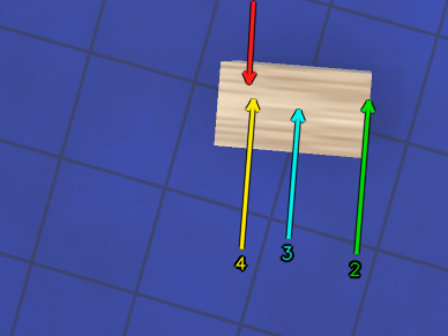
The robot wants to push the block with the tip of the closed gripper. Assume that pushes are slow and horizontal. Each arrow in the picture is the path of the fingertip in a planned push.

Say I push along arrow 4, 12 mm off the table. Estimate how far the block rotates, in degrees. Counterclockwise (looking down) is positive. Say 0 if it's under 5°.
-36
